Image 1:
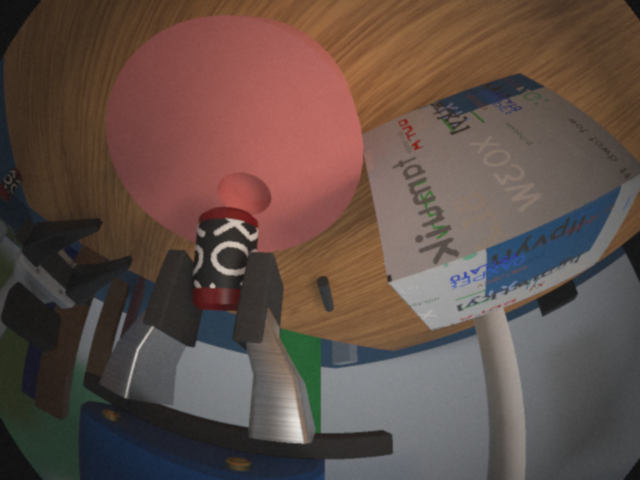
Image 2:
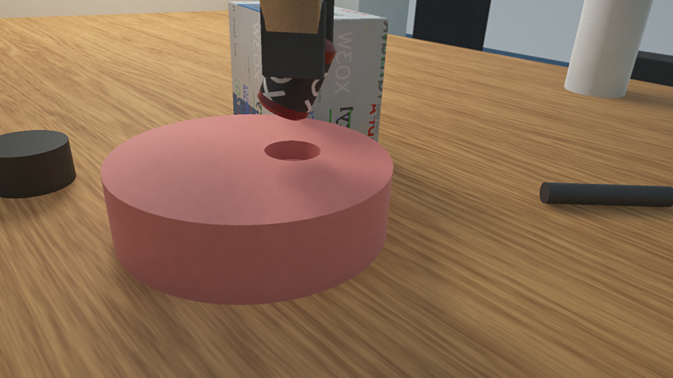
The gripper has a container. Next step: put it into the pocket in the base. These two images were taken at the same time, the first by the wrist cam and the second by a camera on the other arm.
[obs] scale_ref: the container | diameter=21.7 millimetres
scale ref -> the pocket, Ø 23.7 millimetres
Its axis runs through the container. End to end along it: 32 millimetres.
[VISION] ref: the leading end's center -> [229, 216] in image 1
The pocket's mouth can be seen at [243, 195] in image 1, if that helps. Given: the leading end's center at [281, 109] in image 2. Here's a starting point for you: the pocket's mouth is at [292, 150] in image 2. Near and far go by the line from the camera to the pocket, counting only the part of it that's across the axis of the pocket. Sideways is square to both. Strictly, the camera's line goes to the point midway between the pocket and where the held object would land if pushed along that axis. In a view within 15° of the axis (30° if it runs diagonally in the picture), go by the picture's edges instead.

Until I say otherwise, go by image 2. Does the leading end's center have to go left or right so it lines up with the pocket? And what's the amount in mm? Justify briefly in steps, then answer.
Leading end at [281, 109], pocket at [292, 150]
Gap along the axis ≈ 17.1 mm
Pushed straight in, it lands at [281, 149]
Its miss has a component of 11.5 px left
Scale that way ≈ 2.39 px/mm
Offset = 11.5 / 2.39 = 4.8 mm
Answer: Right, 4.8 mm

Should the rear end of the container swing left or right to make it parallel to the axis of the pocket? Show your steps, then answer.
Leading end at [281, 109]
10 mm back along its center line: [290, 87]
If it were straight, that would be at [280, 85]
The difference has a component of 9.5 px right
At about 2.54 px/mm, that's 9.5 / 2.54 = 3.7 mm
Its rear end leans asin(3.7 / 10) = 22° that way, so its leading end points left
Answer: Left
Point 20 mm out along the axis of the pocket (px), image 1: [231, 232]
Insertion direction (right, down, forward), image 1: [-0.01, -0.78, 0.62]
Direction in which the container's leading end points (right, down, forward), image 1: [-0.05, -0.96, 0.28]
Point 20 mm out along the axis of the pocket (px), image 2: [293, 103]
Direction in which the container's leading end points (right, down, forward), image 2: [-0.42, 0.82, 0.38]
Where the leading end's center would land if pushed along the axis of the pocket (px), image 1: [241, 186]
